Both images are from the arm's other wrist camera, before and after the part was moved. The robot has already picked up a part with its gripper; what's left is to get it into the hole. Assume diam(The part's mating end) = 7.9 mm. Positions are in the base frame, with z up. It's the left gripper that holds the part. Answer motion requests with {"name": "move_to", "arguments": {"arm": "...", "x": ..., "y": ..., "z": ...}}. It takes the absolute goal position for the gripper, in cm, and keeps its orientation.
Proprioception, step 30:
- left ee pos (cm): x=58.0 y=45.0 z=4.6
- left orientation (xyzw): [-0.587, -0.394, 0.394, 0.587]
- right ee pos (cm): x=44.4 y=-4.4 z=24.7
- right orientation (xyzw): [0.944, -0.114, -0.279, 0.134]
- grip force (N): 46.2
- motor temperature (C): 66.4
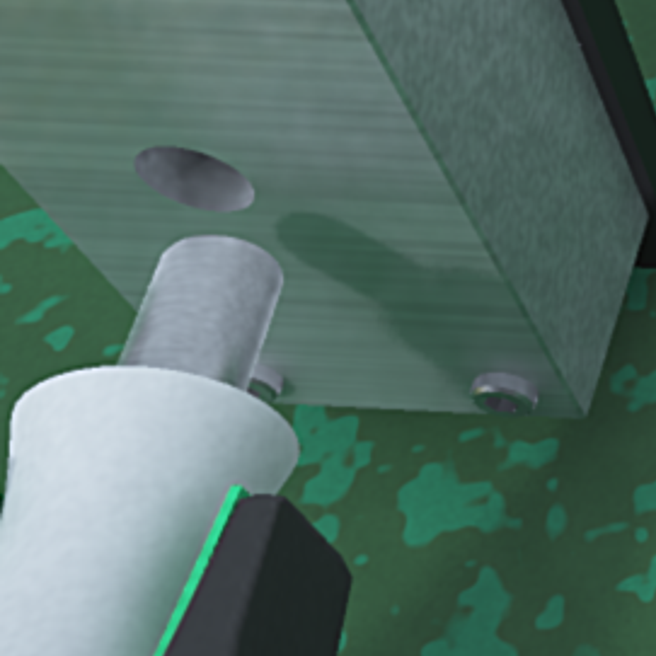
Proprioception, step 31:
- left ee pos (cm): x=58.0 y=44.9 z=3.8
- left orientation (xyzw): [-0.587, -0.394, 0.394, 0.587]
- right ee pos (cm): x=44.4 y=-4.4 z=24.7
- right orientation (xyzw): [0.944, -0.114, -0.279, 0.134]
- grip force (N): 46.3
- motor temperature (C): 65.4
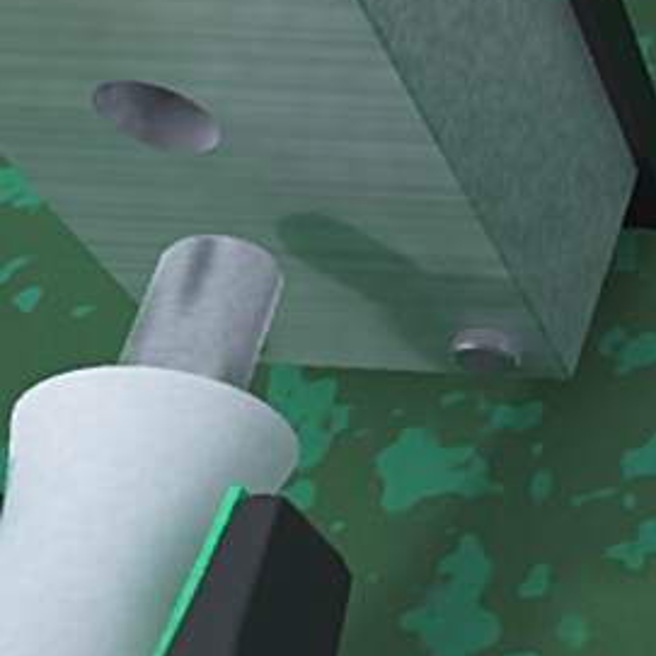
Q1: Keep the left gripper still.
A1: {"name": "move_to", "arguments": {"arm": "left", "x": 58.0, "y": 44.9, "z": 3.8}}
